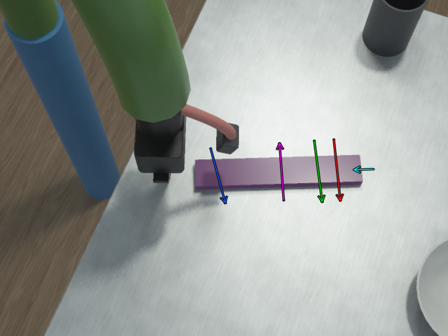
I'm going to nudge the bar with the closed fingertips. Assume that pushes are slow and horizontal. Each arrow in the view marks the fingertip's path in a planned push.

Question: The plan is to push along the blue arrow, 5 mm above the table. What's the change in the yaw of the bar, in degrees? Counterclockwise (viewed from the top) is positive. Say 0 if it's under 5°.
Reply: 28
